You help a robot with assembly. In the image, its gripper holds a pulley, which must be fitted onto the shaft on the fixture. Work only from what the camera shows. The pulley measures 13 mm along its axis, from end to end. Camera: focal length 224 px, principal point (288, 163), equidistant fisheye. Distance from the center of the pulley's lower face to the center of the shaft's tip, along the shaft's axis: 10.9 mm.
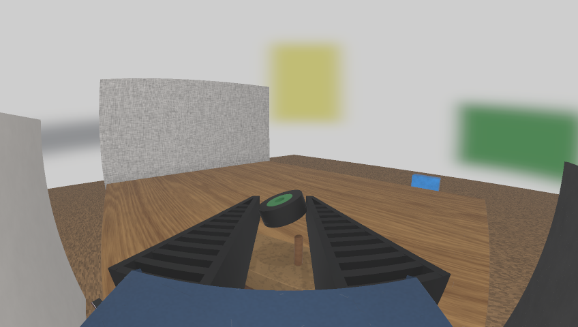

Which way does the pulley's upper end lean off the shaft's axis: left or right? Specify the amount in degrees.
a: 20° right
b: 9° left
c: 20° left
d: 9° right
c
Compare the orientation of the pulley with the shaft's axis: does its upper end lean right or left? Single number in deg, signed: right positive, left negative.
-20
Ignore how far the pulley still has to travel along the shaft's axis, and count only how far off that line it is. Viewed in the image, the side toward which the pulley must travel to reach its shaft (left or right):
Right
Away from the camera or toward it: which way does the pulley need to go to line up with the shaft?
toward
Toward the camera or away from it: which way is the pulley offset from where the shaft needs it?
Away
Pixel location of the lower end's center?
(286, 216)
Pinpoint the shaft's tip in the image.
(298, 236)
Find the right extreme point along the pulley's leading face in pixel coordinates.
(308, 208)
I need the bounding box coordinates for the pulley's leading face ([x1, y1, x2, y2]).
[264, 205, 308, 228]
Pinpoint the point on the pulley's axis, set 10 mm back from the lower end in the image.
(281, 203)
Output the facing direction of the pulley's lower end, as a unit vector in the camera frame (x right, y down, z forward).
[0.34, 0.93, 0.15]
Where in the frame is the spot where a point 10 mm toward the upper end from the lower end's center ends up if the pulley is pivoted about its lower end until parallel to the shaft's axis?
(285, 203)
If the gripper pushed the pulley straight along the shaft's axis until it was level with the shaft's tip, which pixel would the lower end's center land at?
(286, 229)
